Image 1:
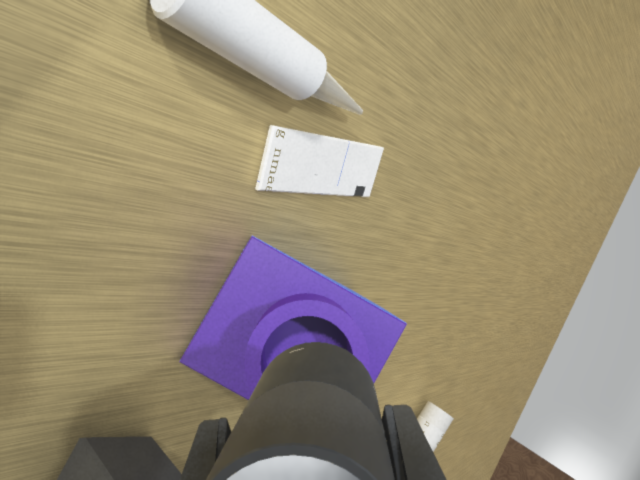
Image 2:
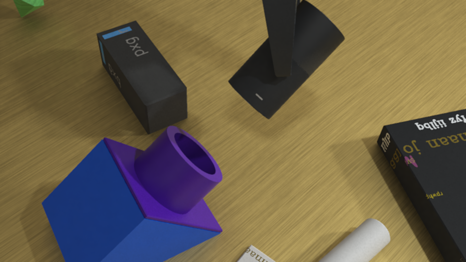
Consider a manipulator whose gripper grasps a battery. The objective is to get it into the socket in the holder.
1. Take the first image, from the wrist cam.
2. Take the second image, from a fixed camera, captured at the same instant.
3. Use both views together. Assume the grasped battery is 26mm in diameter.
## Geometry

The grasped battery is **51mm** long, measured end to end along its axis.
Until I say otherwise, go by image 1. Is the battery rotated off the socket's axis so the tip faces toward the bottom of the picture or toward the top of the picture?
Up
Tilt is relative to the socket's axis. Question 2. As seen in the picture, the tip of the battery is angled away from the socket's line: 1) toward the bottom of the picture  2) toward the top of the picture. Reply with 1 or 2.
2
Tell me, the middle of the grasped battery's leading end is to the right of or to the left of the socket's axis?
Right
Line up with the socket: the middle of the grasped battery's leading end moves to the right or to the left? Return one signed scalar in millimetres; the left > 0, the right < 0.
1.1
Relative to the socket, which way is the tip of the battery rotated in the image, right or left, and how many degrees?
Right, 5 degrees
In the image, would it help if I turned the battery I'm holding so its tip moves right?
No
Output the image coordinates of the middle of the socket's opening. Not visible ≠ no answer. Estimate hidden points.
(307, 362)
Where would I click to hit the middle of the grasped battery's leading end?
(316, 401)
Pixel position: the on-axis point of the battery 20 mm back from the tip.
(310, 441)
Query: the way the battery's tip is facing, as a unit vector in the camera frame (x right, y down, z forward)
[0.04, -0.03, 1.00]
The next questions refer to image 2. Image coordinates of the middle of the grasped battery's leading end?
(248, 100)
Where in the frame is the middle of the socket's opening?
(195, 153)
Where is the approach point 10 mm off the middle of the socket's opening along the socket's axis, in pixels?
(209, 139)
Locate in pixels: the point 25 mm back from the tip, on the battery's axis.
(285, 60)
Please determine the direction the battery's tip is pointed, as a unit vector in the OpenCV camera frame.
[-0.68, 0.72, 0.13]
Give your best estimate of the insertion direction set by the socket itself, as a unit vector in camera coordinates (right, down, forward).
[-0.70, 0.68, 0.22]
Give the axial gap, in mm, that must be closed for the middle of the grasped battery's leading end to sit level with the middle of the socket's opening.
36.5 mm
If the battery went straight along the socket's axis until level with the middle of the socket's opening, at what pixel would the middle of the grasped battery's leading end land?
(194, 153)
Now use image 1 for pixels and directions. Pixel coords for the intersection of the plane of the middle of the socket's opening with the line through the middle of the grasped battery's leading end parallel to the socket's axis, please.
(311, 363)
